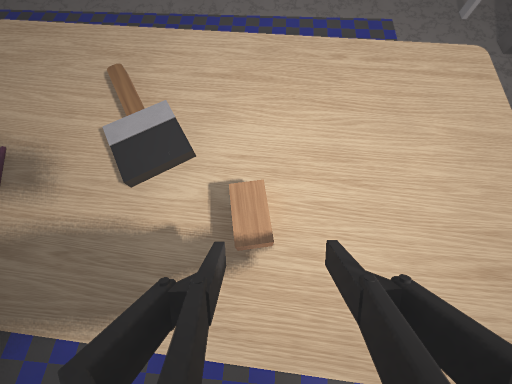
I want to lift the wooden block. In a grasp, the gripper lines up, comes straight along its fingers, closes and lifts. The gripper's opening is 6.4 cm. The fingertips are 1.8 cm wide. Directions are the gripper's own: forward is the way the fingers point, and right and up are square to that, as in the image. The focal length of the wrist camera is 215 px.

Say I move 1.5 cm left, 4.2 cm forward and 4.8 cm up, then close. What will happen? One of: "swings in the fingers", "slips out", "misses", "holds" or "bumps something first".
misses
